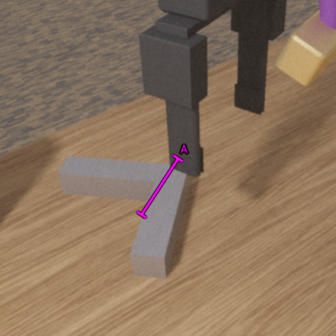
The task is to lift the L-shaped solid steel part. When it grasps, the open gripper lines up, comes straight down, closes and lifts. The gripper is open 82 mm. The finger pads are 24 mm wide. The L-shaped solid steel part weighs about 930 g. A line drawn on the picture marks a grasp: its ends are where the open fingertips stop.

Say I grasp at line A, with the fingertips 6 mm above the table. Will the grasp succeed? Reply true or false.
false
